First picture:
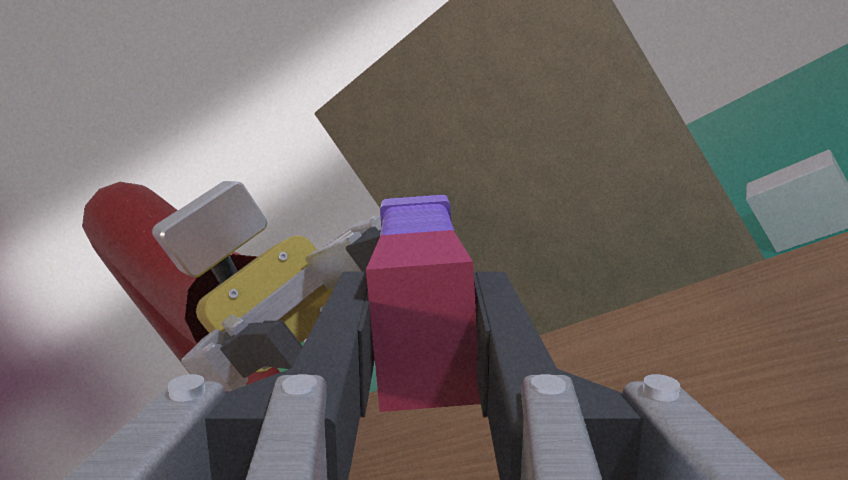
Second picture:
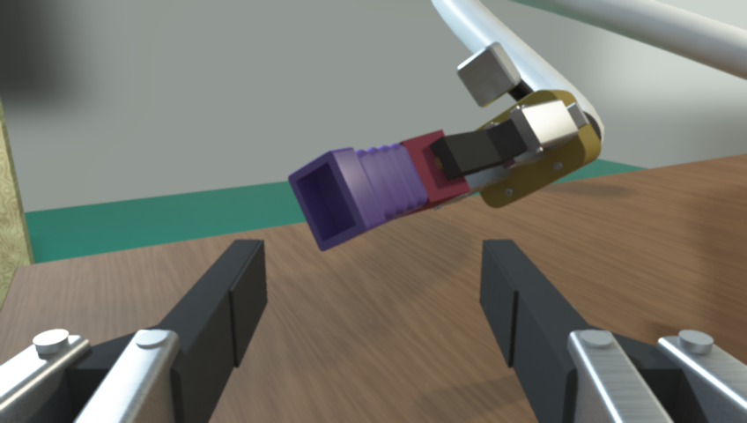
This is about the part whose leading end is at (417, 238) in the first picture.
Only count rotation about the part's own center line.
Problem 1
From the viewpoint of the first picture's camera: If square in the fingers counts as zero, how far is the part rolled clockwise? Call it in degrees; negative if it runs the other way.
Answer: -4

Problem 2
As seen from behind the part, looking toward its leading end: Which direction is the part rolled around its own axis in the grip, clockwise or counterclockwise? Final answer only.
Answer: Counterclockwise
